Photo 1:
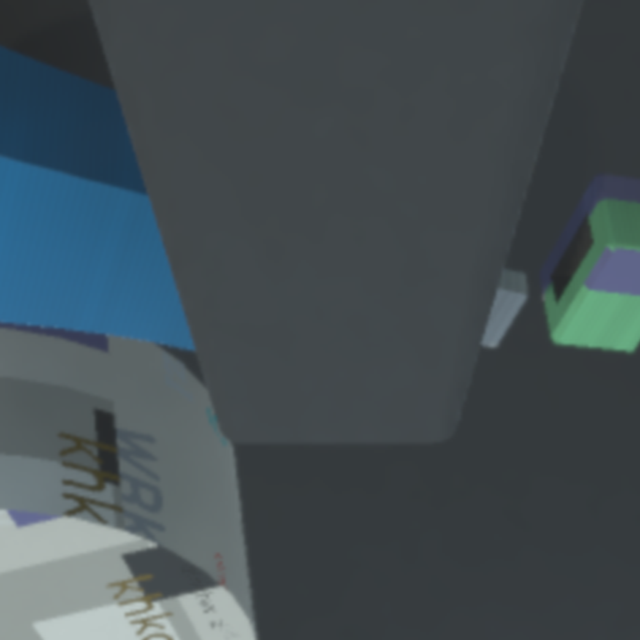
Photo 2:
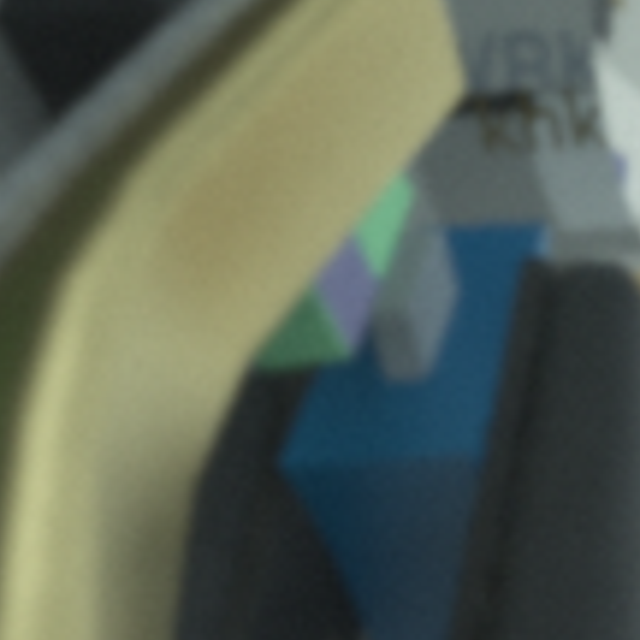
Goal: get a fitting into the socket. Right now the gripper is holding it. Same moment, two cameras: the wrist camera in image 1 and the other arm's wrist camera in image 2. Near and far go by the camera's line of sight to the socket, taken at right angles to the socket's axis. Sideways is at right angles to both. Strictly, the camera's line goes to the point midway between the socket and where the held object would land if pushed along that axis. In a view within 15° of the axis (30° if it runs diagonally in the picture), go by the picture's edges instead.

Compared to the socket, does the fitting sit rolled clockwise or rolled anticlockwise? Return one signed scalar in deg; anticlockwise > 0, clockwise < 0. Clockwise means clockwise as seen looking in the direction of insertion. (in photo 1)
0
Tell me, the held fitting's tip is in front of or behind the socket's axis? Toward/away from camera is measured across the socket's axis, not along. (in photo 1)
behind
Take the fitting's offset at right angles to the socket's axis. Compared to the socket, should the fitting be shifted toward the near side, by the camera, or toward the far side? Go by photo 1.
Toward the near side, 1.0 mm.
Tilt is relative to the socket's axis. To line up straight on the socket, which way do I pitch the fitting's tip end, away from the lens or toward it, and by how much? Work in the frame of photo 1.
Away from the lens, 3°
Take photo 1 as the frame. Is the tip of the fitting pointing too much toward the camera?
Yes
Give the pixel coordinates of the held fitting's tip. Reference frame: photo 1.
(511, 311)
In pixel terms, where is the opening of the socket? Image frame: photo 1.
(571, 259)
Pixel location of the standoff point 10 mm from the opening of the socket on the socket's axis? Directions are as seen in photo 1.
(429, 242)
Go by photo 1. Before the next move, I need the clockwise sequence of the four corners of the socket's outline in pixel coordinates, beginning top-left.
(587, 211), (594, 242), (556, 305), (550, 275)
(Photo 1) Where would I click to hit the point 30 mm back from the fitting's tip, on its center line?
(62, 207)
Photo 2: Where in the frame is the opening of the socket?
(316, 283)
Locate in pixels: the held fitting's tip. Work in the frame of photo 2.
(405, 267)
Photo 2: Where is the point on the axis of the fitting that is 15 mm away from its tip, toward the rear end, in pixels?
(454, 456)
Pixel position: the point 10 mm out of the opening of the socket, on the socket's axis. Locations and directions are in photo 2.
(384, 410)
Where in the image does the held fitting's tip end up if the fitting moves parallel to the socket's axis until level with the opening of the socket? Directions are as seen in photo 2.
(383, 223)
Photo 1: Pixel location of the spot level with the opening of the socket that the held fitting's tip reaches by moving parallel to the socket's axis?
(557, 316)
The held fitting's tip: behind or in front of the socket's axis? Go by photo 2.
behind
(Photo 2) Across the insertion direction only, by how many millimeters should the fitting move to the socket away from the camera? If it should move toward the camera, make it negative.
-1.7 mm
